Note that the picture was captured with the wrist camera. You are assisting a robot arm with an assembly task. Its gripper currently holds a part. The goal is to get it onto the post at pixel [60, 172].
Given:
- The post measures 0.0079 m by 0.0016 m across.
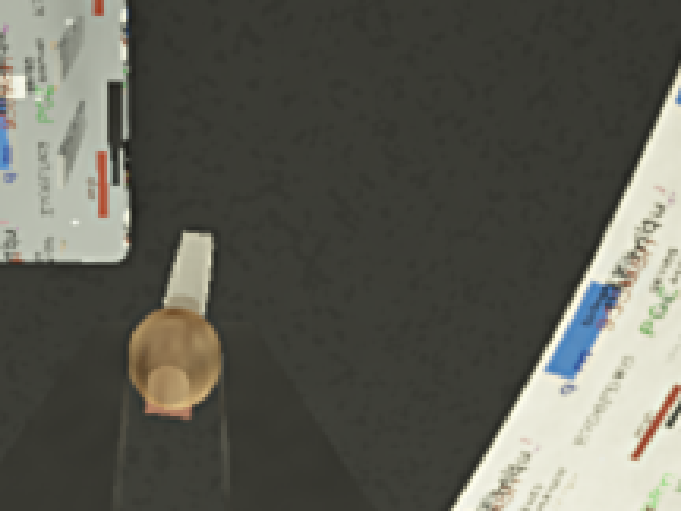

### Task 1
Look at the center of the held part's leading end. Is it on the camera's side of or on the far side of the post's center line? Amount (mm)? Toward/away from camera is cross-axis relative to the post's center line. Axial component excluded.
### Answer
4.5 mm to the far side
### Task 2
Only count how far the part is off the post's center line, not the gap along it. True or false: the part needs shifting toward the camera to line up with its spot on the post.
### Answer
True
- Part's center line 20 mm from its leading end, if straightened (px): [197, 310]
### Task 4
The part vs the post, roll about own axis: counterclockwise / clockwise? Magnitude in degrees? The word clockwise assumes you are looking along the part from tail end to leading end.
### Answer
4 degrees clockwise
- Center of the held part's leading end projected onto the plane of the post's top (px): [193, 213]
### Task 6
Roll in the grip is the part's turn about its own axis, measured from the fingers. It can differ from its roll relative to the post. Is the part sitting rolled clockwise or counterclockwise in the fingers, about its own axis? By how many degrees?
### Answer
4 degrees clockwise
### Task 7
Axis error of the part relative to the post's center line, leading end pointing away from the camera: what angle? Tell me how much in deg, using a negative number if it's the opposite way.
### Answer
-6
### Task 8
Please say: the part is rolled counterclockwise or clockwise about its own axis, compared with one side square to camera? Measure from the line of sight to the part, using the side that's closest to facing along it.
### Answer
Counterclockwise
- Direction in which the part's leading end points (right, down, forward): [0.17, -0.41, 0.90]
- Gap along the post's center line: 25.1 mm
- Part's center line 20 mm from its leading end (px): [183, 318]
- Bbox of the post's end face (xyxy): [56, 154, 65, 189]
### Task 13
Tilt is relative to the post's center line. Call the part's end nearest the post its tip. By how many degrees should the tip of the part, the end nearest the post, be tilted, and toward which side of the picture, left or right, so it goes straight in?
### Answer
6° to the left
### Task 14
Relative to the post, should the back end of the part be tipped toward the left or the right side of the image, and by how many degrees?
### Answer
Toward the right side, 6 degrees
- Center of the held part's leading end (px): [195, 261]
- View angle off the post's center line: 20 degrees
